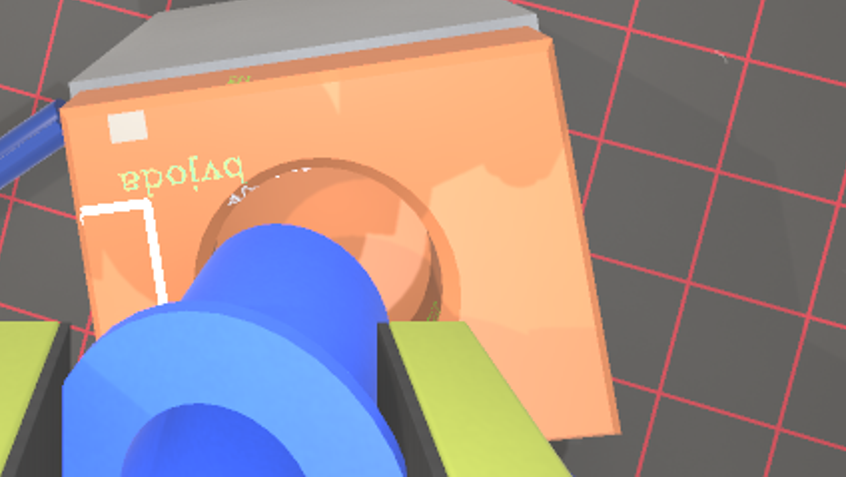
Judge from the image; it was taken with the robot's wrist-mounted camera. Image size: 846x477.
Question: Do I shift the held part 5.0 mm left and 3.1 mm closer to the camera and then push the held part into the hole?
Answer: Not yet. That move goes the wrong way. Swing the held part's rear end 11.7° right, pivoting on its leading end. Shift the held part 5.0 mm right and 3.1 mm closer to the camera. Then push it straight in.
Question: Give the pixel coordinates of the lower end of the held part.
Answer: [288, 325]
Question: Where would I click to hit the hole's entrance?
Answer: [325, 290]
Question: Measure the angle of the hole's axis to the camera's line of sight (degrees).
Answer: 27.8
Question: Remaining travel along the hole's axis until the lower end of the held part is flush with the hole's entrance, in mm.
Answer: 2.8 mm
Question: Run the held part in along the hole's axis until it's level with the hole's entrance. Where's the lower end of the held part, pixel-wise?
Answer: [289, 313]
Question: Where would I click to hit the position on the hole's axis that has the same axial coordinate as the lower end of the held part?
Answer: [326, 302]
